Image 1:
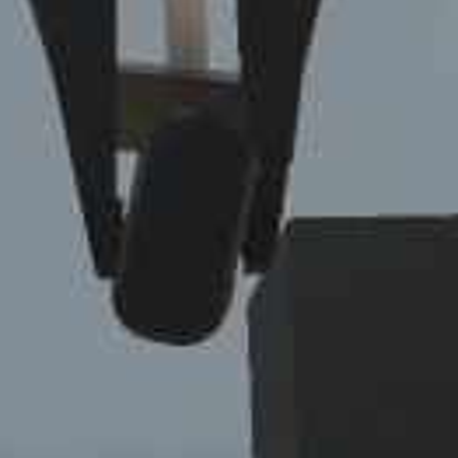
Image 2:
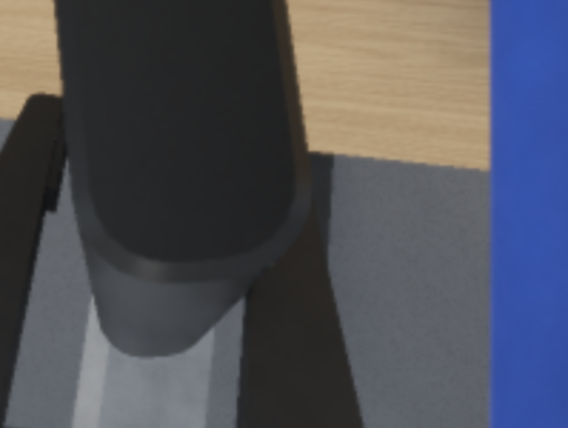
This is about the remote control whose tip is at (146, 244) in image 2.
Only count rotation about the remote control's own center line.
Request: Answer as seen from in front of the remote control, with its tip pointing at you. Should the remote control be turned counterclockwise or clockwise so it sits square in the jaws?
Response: Counterclockwise
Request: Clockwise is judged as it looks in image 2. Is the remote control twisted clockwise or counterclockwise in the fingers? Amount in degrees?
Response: Counterclockwise, 13°
